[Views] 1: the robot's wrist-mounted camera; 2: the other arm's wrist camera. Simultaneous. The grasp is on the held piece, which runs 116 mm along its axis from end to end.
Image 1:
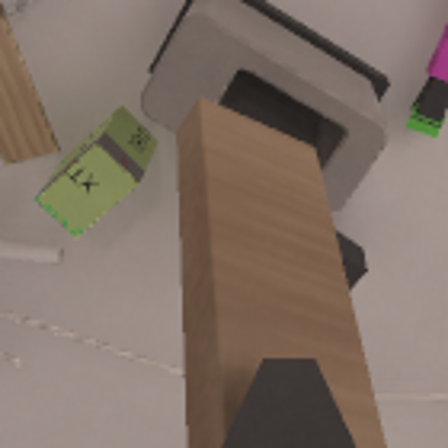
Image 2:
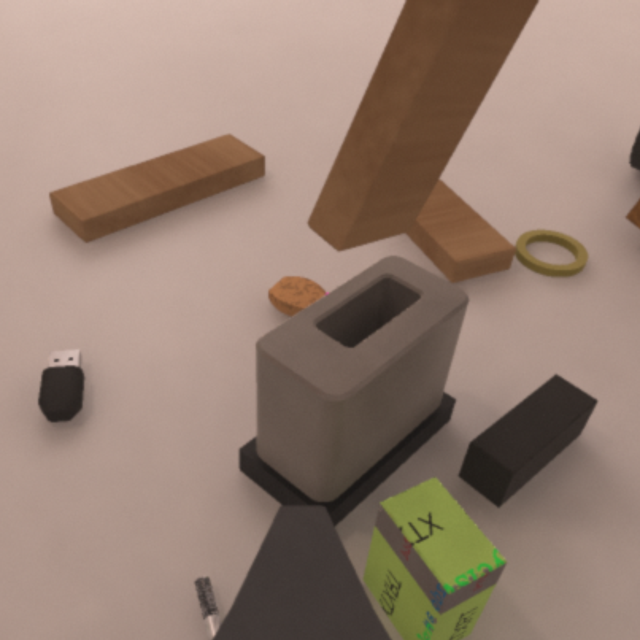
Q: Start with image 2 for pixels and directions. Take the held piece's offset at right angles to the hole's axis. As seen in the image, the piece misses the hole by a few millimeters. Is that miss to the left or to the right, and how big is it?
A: To the left, 6.2 mm
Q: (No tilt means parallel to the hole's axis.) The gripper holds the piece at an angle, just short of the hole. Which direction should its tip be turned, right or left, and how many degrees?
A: Right, 18 degrees
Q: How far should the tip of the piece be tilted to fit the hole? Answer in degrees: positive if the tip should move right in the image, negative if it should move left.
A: +18°
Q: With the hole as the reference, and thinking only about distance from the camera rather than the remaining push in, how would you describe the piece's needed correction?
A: Further from the camera
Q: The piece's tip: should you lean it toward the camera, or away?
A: away
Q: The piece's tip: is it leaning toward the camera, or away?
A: toward
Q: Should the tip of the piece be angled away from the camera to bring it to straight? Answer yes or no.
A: yes
